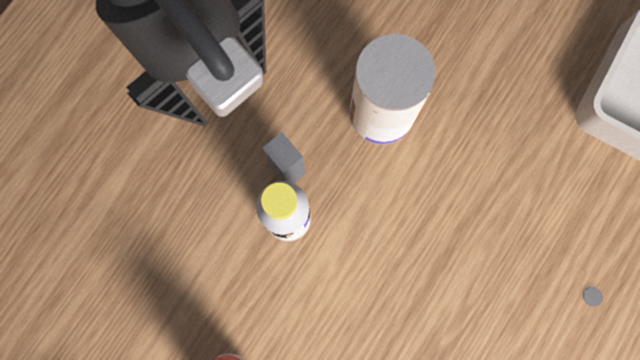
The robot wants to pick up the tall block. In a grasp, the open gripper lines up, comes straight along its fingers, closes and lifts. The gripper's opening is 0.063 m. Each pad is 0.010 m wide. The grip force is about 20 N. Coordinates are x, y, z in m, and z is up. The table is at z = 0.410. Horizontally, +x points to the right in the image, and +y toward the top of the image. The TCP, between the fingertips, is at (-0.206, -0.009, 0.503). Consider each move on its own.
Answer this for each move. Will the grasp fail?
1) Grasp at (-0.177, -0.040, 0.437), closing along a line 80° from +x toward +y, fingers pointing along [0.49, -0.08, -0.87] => Yes.
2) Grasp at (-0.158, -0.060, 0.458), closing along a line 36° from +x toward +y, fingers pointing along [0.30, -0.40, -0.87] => No.
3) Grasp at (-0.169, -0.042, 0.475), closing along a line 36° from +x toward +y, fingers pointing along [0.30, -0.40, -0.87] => No.
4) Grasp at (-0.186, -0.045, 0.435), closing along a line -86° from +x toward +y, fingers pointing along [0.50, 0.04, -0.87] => Yes.
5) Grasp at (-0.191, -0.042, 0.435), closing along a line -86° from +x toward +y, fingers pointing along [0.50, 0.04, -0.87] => Yes.
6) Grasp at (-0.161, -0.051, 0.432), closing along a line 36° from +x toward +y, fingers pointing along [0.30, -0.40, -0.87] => No.
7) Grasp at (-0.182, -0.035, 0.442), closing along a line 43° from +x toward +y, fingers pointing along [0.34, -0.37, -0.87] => Yes.
